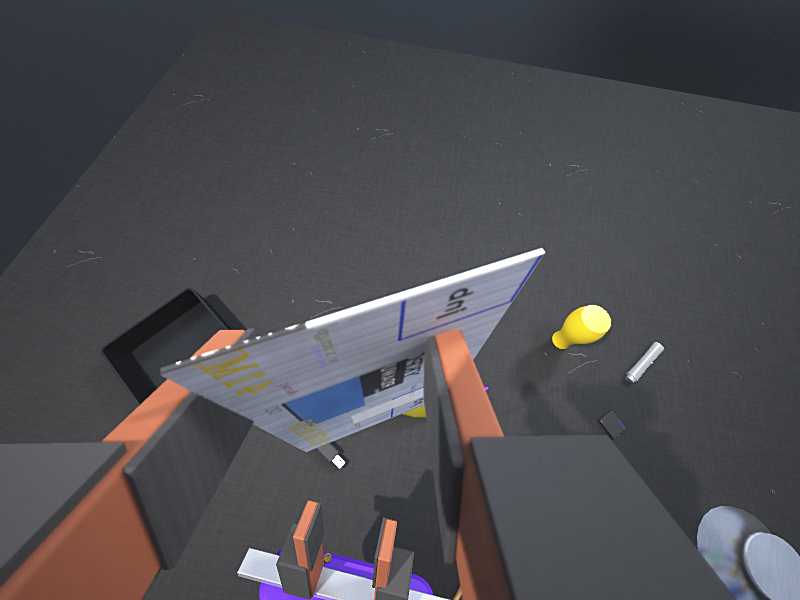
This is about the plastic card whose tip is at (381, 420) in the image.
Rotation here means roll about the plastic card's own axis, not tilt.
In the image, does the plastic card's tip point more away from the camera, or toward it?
away
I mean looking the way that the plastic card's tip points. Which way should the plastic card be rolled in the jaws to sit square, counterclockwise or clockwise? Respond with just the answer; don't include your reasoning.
clockwise
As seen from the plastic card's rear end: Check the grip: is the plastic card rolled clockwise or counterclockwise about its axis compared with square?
counterclockwise
